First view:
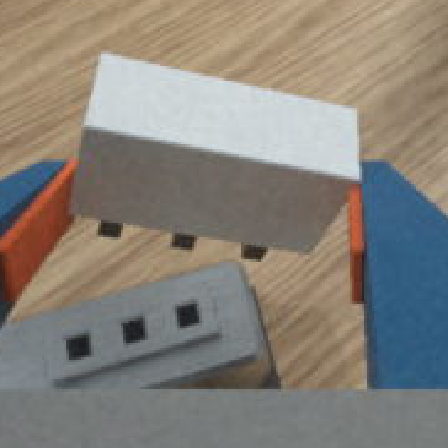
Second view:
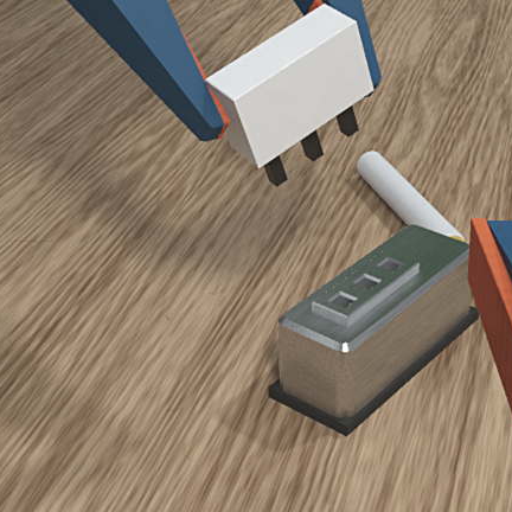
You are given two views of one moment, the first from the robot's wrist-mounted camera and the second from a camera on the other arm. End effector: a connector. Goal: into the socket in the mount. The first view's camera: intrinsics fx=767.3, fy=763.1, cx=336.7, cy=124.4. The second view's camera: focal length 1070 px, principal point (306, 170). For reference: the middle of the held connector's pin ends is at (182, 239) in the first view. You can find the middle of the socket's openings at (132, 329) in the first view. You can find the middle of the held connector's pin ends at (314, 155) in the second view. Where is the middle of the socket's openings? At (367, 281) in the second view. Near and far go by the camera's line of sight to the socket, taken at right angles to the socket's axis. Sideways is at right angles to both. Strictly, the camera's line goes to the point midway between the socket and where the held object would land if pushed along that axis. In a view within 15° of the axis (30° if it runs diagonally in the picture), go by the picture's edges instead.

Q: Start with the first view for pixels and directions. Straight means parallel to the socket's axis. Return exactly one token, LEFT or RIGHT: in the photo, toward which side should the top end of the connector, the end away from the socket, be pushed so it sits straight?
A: LEFT
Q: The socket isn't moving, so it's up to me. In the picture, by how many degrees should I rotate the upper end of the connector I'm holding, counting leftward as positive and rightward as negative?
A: 20°
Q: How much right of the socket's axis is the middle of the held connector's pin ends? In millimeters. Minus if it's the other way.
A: +15.7
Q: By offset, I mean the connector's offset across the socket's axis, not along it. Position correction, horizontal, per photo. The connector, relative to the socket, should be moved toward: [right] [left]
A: Left
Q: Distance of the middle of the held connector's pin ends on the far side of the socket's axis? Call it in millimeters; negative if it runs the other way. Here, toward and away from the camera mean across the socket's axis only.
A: -9.9
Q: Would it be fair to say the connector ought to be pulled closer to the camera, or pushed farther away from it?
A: pushed
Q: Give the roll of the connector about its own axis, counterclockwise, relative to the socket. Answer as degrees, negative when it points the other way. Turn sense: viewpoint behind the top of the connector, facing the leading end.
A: -17
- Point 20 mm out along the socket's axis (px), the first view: (110, 296)
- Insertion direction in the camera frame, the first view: [0.00, 0.56, 0.83]
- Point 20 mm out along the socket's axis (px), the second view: (368, 221)
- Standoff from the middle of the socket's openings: 45.7 mm
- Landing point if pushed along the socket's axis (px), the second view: (314, 301)
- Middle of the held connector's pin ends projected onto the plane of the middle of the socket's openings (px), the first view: (217, 330)
